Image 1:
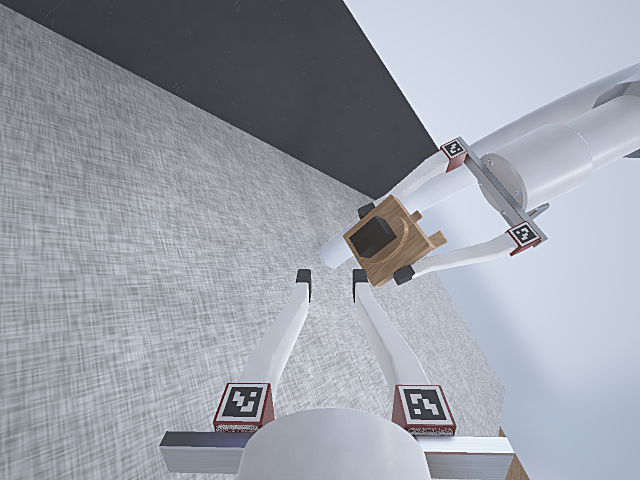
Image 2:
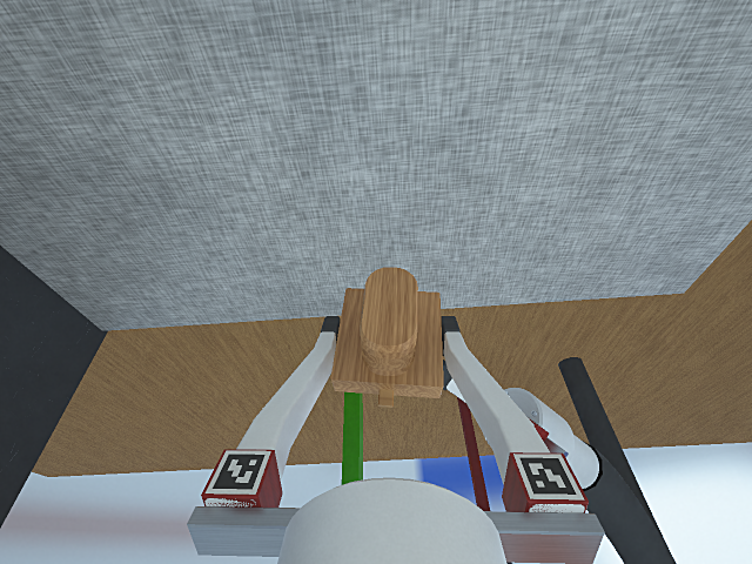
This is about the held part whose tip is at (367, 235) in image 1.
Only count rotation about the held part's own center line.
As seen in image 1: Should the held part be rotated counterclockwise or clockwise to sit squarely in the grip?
clockwise
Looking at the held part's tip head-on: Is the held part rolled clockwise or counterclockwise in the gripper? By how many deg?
counterclockwise, 4°
